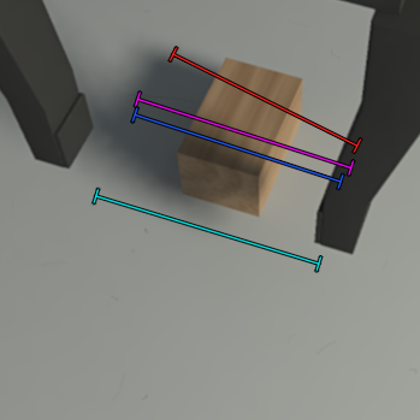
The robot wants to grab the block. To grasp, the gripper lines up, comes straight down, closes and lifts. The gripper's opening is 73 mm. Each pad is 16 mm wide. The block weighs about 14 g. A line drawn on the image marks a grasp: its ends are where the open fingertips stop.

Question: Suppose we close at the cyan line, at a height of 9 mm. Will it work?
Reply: No.
